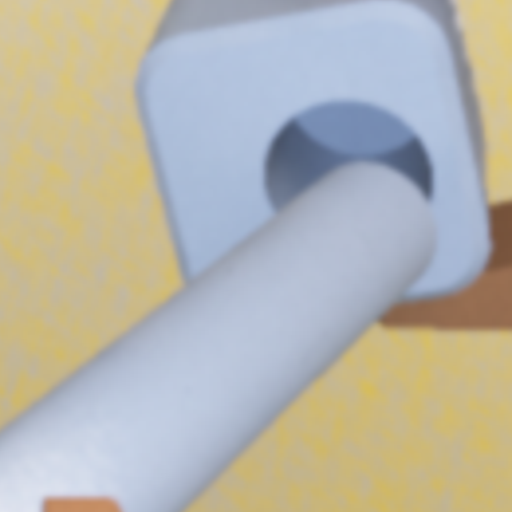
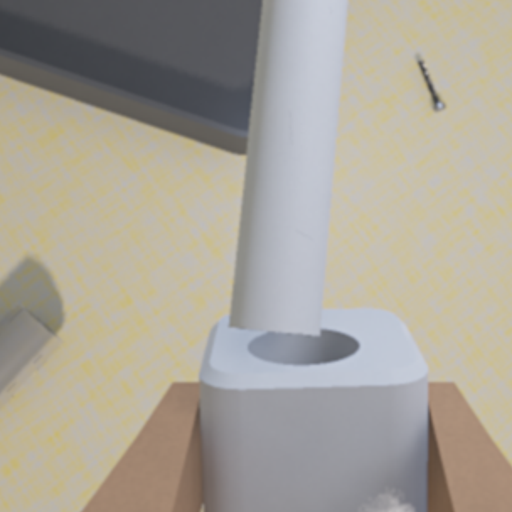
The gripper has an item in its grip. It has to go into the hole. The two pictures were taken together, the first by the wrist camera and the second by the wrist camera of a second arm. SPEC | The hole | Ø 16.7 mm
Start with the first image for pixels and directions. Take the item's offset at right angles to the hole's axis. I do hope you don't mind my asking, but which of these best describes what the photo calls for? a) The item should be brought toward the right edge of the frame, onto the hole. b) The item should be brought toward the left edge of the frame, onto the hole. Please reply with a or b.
b
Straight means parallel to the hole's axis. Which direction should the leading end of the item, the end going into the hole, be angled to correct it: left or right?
left
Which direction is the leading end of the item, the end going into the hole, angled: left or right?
right
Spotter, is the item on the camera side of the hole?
No
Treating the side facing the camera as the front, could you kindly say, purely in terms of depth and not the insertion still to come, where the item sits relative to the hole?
Behind it
